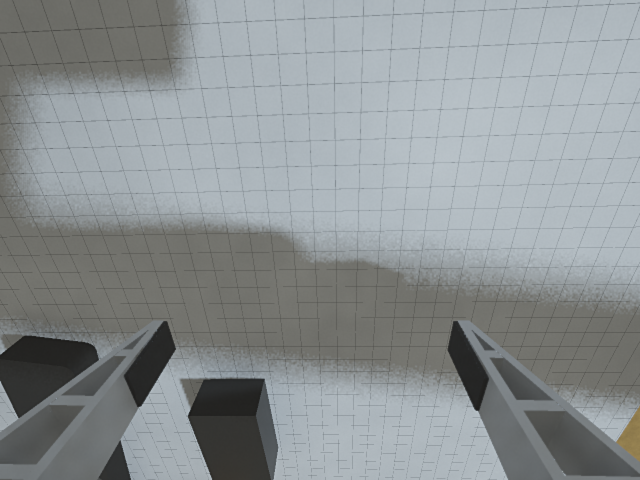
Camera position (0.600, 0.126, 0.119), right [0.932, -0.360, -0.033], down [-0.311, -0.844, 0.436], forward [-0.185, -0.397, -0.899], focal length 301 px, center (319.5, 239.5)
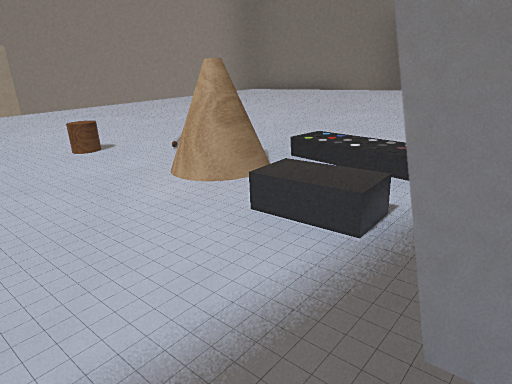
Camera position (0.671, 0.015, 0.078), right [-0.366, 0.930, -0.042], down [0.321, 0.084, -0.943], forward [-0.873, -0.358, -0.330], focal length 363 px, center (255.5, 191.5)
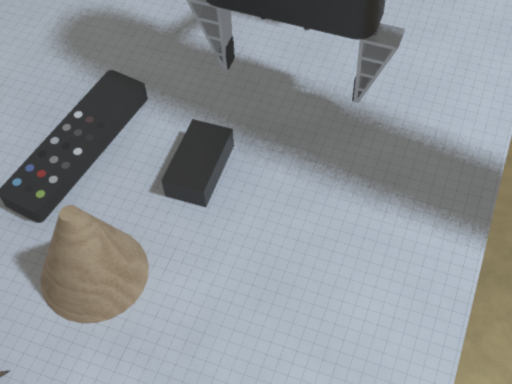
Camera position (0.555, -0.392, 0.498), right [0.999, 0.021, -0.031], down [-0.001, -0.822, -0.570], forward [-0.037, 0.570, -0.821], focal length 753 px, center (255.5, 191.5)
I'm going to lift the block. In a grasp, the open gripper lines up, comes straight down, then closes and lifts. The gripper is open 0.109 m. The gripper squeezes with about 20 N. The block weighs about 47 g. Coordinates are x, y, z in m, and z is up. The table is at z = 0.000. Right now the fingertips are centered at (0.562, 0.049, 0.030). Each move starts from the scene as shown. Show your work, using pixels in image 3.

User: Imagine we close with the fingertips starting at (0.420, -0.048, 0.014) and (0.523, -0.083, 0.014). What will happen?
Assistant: Open fingertips: (113, 184) and (241, 221)
Their height above the table: 0.014 m
Way in: clear.
Between the pads: nothing. They close 0.003 m to the side of it.
Answer: The fingers miss it, and close on air.

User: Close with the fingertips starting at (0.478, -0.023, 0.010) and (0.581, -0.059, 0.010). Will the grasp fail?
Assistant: Open fingertips: (189, 161) and (316, 198)
Their height above the table: 0.010 m
Way in: a finger hits the block at (182, 158).
Answer: Yes.
